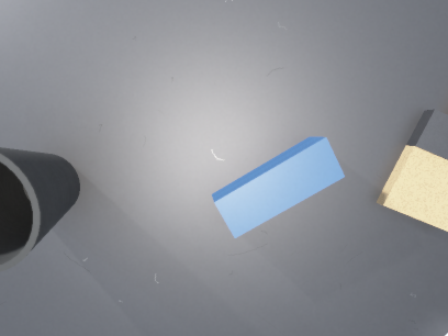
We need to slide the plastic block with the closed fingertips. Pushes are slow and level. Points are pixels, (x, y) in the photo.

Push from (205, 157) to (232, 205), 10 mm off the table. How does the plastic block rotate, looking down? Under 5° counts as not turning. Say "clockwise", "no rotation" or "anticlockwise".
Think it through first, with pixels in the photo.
In the photo, it goes mostly down.
The center of mass is at (273, 186).
The push's line passes left of the center of mass.
Pushing down, left of the center of mass, turns it counterclockwise.
Answer: anticlockwise
